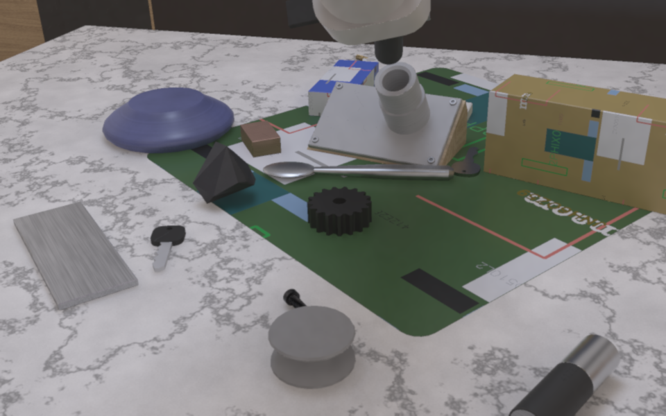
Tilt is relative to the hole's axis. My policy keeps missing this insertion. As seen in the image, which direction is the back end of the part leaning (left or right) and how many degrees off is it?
Right, 9 degrees
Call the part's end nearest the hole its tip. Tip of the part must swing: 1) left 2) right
2
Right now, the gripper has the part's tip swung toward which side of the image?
Left
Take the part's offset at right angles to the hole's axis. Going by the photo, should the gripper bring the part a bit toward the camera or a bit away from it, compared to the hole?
A bit toward the camera, 5.0 mm.
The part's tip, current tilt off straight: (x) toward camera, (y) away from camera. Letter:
y
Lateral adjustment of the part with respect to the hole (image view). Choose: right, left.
Left
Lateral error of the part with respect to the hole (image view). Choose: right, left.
Right
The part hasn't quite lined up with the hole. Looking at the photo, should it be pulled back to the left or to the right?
It should be pulled back to the left.
